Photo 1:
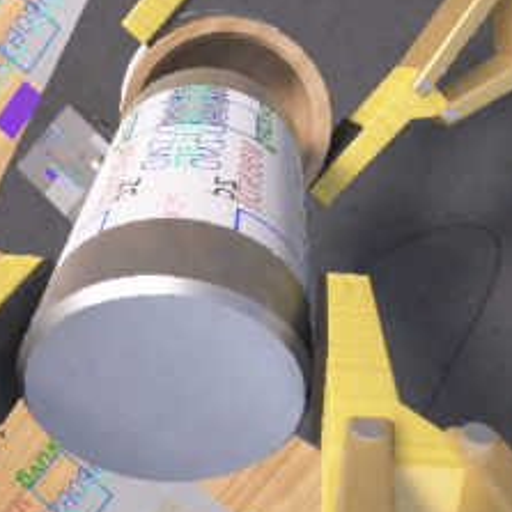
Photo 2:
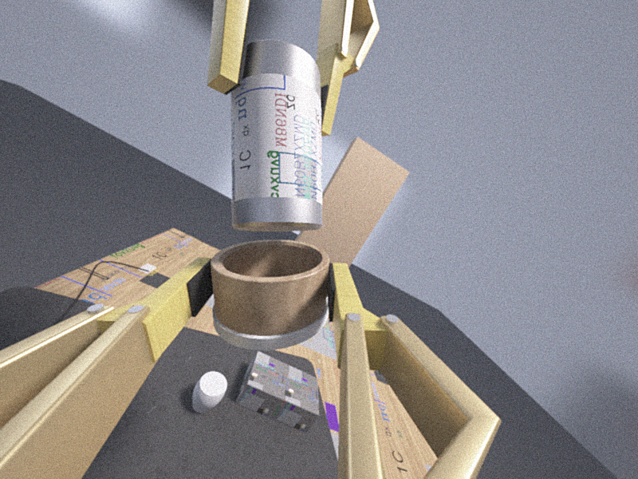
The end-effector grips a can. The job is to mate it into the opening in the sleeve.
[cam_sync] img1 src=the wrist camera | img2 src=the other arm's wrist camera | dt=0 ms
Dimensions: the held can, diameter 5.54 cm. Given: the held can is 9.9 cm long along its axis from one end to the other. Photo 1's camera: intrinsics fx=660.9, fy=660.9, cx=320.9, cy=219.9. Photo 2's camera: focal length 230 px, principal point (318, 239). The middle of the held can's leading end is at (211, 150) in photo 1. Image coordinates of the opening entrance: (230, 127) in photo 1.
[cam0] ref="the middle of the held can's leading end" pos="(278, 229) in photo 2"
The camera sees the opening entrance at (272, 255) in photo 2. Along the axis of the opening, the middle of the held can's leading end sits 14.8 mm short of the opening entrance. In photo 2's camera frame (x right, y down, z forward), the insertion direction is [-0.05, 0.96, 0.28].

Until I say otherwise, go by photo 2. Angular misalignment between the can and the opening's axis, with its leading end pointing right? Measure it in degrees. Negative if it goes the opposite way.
0
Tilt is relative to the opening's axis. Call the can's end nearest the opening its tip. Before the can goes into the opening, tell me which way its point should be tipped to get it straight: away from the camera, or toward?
Away
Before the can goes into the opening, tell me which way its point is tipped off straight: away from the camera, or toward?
Toward
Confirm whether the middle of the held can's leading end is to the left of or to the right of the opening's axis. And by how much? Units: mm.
right, 3.7 mm
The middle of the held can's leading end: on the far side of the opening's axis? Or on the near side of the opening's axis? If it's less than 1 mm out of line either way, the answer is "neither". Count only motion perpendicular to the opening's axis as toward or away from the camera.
far side
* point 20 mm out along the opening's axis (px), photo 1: (236, 139)
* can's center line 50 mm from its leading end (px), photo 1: (195, 245)
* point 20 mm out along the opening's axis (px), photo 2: (272, 223)
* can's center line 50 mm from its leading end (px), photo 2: (277, 150)
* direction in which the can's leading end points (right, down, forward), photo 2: [0.01, 1.00, -0.02]
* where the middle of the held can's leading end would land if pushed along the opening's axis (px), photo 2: (278, 251)
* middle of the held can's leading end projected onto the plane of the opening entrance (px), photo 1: (208, 140)
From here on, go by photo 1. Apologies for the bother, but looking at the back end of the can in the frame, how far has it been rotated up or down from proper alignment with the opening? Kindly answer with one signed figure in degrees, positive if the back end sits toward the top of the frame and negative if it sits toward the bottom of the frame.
-15°
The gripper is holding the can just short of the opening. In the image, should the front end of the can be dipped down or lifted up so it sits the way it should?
down
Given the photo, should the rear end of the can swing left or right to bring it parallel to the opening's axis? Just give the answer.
right
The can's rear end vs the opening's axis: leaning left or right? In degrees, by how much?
left, 10°
